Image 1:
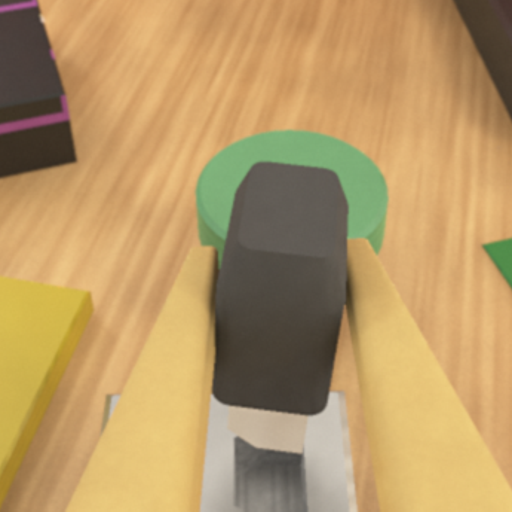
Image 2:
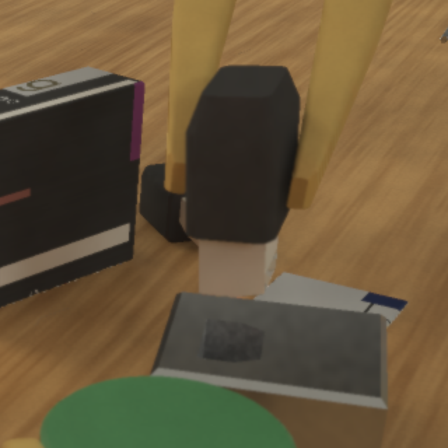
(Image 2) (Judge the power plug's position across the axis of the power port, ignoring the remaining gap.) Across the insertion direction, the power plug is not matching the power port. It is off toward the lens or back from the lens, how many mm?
Toward the lens, 2.2 mm.
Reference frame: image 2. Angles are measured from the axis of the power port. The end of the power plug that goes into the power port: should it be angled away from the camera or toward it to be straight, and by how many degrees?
Toward the camera, 2°
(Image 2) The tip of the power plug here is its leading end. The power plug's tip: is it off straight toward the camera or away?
Away, by 2°.
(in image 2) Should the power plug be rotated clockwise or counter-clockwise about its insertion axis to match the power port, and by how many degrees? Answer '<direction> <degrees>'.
counter-clockwise 7
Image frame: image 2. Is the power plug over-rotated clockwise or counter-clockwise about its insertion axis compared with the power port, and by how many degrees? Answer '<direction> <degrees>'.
clockwise 7
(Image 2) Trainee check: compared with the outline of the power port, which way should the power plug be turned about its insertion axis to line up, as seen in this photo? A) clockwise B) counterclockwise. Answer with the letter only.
B
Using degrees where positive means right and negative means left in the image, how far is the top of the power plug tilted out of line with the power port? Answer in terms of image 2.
-4°
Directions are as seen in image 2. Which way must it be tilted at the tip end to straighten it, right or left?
left
